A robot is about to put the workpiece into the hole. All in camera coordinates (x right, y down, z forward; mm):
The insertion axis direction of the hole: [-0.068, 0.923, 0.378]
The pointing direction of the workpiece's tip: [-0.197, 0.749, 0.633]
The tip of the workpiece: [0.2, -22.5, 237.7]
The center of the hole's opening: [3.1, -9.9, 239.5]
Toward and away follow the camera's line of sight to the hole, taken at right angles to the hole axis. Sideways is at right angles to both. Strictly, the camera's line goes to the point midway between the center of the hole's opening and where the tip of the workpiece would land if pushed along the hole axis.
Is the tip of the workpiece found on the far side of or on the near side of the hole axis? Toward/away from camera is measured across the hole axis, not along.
Far side
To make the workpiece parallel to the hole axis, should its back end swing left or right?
Left
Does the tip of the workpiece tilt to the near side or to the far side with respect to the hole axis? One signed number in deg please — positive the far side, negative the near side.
18
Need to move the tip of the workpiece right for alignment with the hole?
Yes
